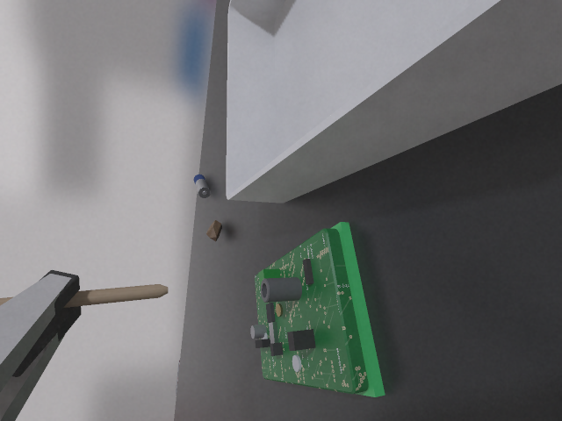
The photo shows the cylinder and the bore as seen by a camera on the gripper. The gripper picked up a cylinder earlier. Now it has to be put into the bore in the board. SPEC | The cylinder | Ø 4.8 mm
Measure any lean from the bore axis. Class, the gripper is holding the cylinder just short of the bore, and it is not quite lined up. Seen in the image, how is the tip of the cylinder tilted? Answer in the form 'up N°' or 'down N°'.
up 3°

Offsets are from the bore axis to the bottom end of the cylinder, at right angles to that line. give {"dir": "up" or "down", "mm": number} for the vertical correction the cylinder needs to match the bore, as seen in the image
{"dir": "down", "mm": 2.0}
